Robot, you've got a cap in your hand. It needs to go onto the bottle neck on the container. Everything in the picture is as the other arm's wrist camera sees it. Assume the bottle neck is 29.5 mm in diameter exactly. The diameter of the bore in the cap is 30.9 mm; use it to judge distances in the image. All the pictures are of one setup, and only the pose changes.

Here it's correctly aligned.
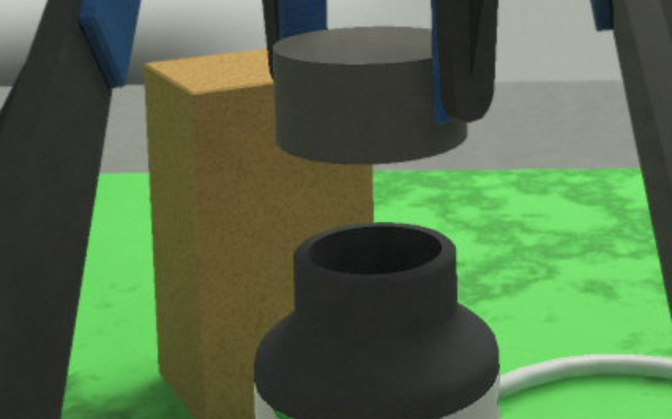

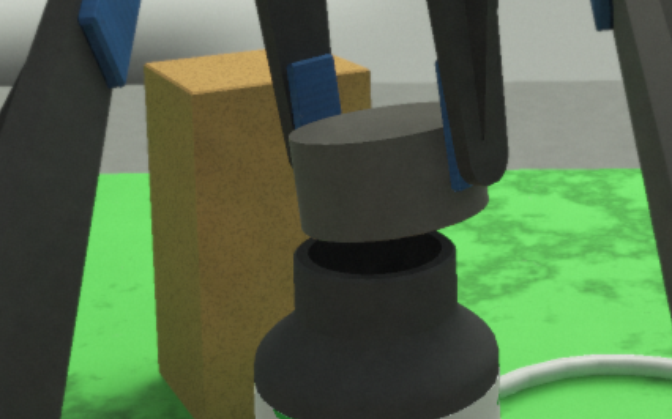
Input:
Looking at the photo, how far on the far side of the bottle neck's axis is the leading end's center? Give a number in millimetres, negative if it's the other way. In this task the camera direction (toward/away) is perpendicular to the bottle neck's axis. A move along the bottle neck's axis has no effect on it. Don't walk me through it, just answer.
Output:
0.8
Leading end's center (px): (396, 213)
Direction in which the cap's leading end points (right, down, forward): [0.13, 0.99, 0.06]
